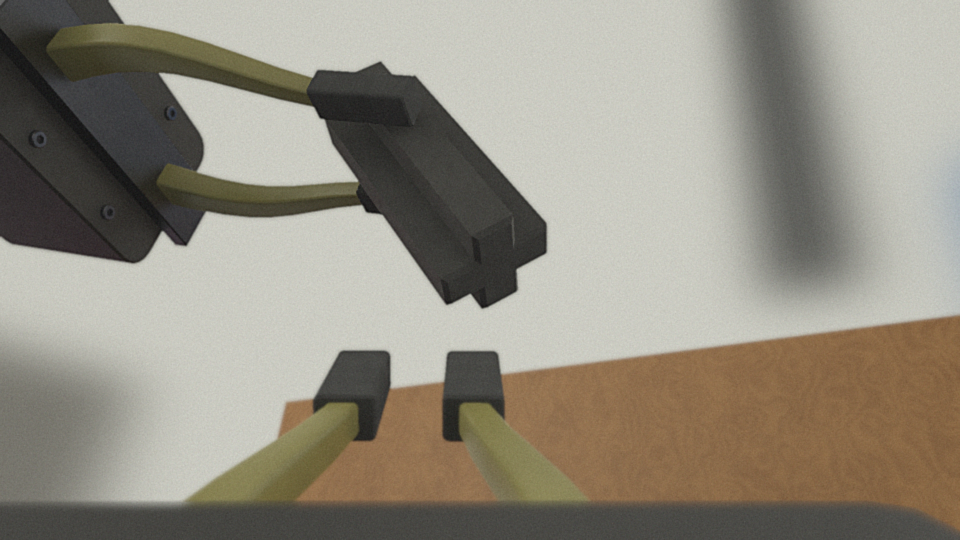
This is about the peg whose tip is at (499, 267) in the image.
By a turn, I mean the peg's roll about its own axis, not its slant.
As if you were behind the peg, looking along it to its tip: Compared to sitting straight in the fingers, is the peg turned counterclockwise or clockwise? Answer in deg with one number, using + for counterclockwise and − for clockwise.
+6
